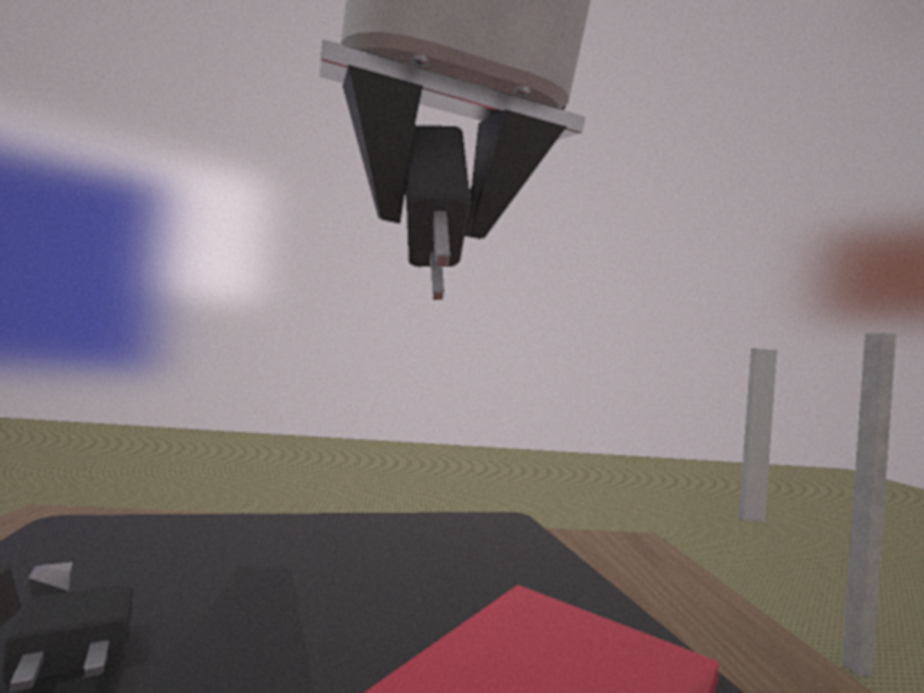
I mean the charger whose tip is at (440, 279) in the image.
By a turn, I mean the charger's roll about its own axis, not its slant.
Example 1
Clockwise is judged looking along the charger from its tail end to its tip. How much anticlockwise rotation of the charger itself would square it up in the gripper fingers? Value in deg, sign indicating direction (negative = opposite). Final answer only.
+14

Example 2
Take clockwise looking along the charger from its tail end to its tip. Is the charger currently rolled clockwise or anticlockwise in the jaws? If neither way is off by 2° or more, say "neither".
Clockwise

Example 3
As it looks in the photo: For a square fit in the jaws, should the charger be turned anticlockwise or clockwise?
Clockwise

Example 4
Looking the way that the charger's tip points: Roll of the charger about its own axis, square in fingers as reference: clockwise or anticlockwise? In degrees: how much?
Clockwise, 14°
